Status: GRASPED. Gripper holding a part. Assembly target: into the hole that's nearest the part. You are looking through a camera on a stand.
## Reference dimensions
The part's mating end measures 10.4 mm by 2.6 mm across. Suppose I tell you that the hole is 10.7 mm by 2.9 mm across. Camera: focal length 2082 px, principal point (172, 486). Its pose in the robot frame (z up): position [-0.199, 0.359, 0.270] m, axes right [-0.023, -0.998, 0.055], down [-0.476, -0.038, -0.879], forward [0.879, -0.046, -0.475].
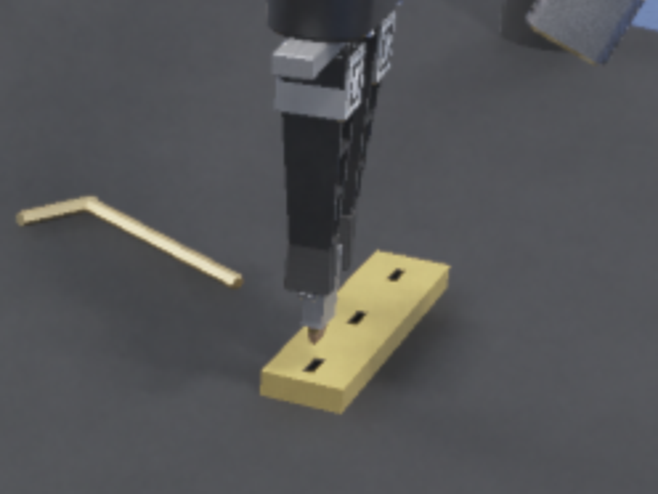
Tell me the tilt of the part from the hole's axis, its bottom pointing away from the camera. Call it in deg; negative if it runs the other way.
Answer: 0
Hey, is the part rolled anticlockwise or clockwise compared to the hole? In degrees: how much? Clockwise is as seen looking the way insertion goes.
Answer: Unclear from this view: probably between 31° clockwise and 4° anticlockwise. I'd look again from closer, or from another side.
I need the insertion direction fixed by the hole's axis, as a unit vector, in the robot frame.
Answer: [0.00, 0.00, -1.00]
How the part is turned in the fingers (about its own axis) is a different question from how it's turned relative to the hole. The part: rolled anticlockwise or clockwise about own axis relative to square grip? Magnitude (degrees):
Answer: Unclear from this view: somewhere between 11° clockwise and 25° anticlockwise. I'd look again from closer, or from another side.
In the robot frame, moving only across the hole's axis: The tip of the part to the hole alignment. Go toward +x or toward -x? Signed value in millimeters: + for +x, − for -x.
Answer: 0.0
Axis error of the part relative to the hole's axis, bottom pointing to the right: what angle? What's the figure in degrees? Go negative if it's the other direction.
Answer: 0
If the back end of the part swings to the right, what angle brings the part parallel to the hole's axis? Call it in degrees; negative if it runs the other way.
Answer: 0
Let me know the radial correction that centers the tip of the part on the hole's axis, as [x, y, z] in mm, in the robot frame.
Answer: [0.0, 0.1, 0.0]
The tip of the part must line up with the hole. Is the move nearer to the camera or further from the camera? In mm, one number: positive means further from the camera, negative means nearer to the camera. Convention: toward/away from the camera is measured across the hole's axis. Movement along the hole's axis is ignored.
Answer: 0.0
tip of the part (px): (316, 340)
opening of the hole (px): (314, 365)
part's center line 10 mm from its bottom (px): (319, 309)
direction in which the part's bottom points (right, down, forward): [-0.05, 0.88, 0.48]
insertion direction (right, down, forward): [-0.06, 0.88, 0.47]
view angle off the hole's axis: 65°
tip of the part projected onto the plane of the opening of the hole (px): (314, 365)
